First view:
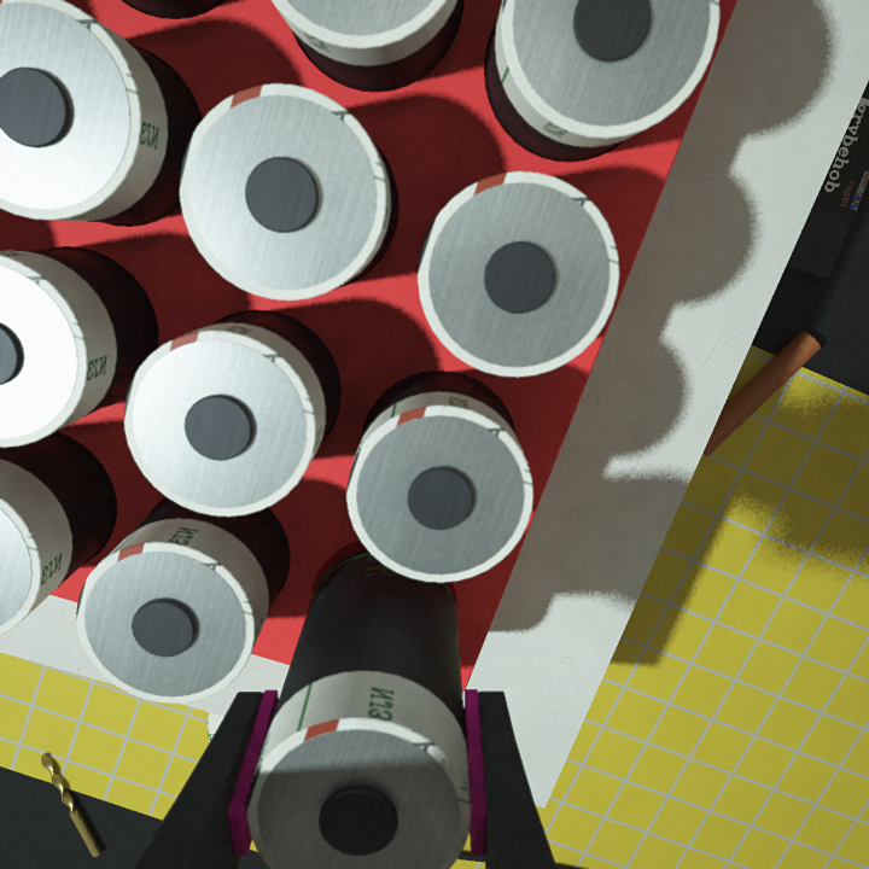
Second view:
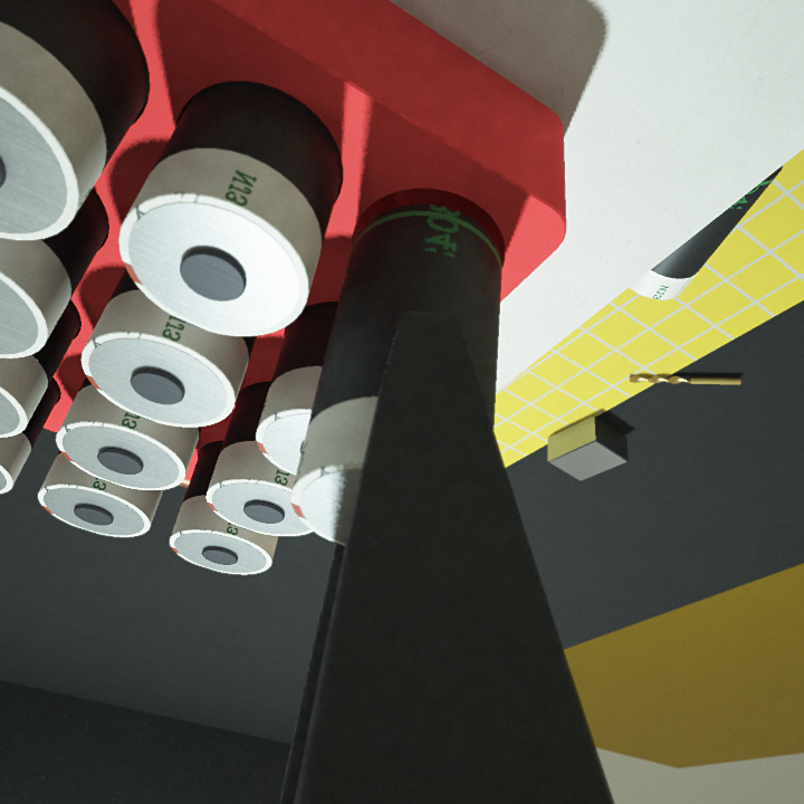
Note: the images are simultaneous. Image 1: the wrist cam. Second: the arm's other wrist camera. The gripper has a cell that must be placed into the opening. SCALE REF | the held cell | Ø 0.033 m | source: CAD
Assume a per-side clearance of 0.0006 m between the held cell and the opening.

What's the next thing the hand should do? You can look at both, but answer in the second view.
It's lined up and straight, so guide it straight in.
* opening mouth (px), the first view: [383, 605]
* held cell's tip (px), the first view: [383, 615]
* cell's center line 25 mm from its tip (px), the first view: [375, 678]
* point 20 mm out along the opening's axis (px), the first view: [376, 652]
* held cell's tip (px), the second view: [425, 266]
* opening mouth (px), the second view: [427, 253]
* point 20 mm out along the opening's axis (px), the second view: [417, 318]
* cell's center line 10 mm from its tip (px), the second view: [421, 298]
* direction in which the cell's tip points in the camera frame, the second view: [0.12, -0.79, 0.59]
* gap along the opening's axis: 4.5 mm
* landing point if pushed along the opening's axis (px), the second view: [428, 252]
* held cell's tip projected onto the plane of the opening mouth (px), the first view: [384, 605]
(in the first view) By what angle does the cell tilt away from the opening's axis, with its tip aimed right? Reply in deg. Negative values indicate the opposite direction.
0
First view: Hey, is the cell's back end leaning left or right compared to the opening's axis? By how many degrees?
0 degrees
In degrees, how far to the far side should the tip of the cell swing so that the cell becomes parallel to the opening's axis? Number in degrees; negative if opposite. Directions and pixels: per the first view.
0
